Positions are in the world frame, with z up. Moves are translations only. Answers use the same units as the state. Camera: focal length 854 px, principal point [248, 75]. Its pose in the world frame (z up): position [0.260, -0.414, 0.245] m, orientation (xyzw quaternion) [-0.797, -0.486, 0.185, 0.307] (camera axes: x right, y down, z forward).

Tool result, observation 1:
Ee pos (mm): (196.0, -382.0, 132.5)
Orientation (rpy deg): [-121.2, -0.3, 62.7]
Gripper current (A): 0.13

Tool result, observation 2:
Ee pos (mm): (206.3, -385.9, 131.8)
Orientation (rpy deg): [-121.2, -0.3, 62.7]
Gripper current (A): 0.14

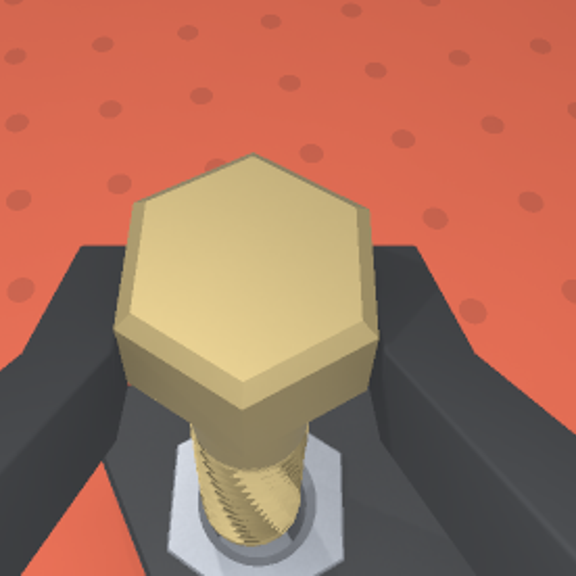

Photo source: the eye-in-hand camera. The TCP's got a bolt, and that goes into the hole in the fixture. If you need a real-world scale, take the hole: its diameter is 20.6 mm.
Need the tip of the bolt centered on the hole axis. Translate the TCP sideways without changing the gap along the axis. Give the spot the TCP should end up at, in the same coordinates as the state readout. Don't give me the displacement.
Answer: (205.6, -383.9, 131.8)
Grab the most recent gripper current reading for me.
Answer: 0.14 A
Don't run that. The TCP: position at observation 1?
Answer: (196.0, -382.0, 132.5)
